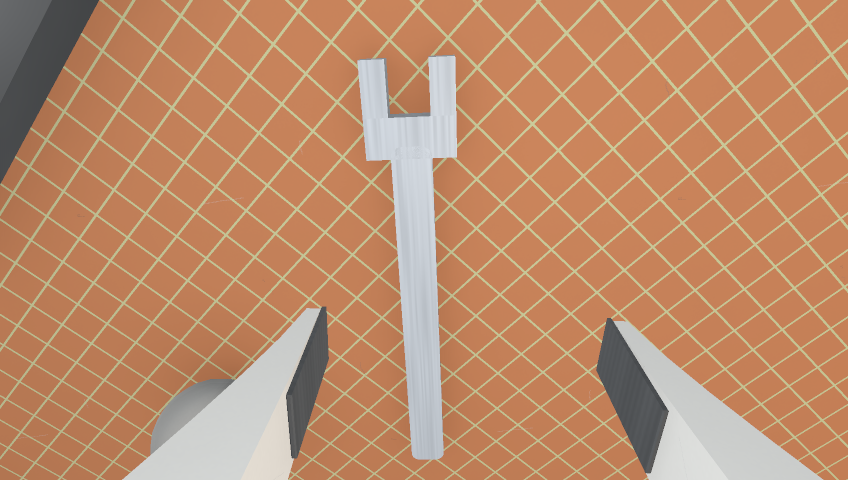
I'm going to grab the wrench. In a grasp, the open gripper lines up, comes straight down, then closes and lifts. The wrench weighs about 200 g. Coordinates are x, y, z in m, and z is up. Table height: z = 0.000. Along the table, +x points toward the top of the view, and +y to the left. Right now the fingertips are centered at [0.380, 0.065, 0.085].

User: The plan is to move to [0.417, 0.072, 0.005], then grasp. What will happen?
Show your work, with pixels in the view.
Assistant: Open fingertips: [345, 112] and [524, 119]
Their height above the table: 0.005 m
Way in: clear.
The fingers overlap it by 0.004 m from their tips.
Width at the pads: 0.031 m
Once gripped, the pads press on it head-on.
Weight: about 200 g
Center of mass: [418, 270], 0.060 m horizontally from the middle of where it's gripped
The pads can hold that.
Answer: It's held firmly, and lifts cleanly.

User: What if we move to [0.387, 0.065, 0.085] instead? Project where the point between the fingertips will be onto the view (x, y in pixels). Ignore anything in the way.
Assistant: [465, 312]

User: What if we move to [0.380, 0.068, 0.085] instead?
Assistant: [450, 338]

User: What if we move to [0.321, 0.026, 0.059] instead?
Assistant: [574, 445]

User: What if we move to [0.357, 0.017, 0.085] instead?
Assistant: [657, 419]

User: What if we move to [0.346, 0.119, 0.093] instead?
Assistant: [239, 470]

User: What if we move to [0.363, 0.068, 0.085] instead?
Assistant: [450, 396]

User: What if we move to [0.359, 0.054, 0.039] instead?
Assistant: [488, 312]

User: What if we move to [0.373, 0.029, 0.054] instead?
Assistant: [580, 297]
